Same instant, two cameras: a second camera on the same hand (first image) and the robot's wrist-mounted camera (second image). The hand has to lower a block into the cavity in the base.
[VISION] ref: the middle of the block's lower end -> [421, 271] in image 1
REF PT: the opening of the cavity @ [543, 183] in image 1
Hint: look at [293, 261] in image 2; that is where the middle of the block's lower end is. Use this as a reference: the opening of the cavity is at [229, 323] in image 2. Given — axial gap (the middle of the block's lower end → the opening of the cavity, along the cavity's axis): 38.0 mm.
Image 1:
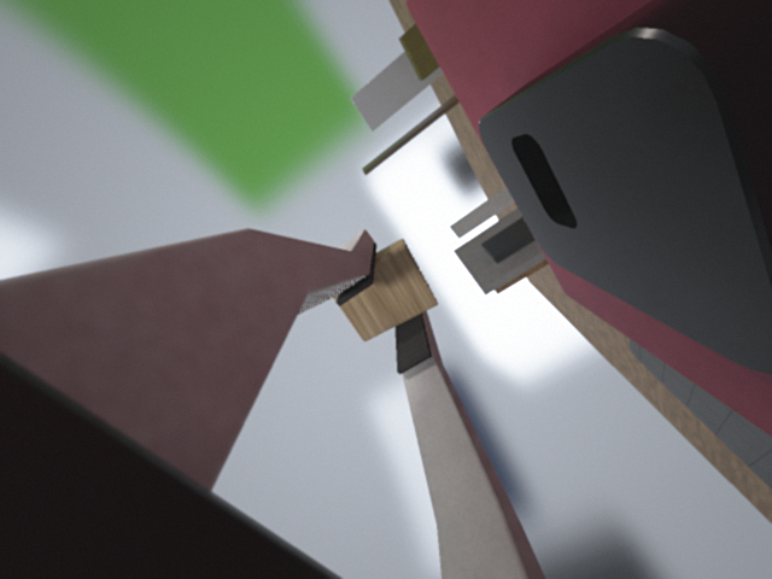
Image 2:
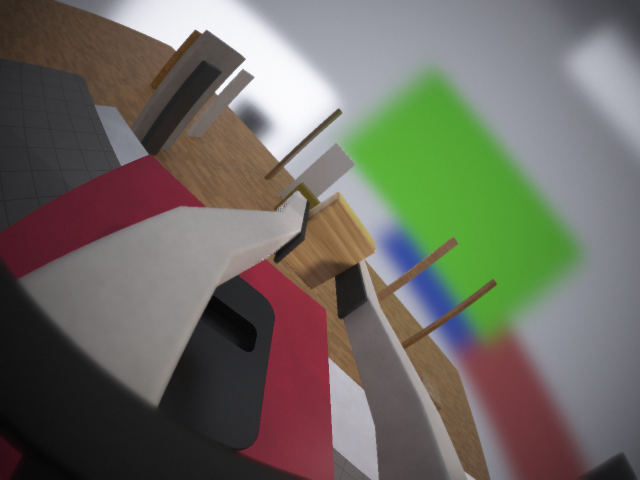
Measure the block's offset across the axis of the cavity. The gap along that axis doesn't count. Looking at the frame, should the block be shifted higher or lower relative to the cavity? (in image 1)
Higher
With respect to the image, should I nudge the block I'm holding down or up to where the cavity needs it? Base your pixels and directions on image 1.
up
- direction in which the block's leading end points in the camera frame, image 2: [-0.81, 0.52, 0.29]
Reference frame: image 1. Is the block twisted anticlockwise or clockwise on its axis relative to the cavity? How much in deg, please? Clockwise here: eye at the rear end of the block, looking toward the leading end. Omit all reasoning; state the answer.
3.3° clockwise
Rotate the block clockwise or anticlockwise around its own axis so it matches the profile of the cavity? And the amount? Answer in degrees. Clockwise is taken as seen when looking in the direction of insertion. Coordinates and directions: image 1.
3.3° anticlockwise
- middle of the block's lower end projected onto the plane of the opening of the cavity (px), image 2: [226, 318]
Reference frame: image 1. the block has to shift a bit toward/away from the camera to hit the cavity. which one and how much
toward, 2 mm
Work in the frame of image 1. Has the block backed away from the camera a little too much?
Yes
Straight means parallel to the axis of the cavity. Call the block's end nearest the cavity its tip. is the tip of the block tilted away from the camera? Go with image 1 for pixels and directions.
yes
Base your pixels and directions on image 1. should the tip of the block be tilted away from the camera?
no
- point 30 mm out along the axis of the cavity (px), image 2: [281, 281]
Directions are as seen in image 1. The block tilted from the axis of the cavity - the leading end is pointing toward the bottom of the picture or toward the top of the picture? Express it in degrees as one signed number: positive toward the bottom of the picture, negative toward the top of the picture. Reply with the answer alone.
5.6
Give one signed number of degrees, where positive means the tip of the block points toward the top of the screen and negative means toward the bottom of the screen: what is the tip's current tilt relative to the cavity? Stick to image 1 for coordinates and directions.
-5.6
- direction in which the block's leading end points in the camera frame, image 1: [0.87, -0.46, -0.16]
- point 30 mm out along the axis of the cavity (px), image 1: [441, 250]
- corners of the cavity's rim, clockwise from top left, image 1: [507, 139], [533, 131], [582, 231], [550, 221]
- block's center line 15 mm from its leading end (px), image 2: [331, 237]
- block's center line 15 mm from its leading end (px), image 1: [375, 295]
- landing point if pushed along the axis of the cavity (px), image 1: [544, 189]
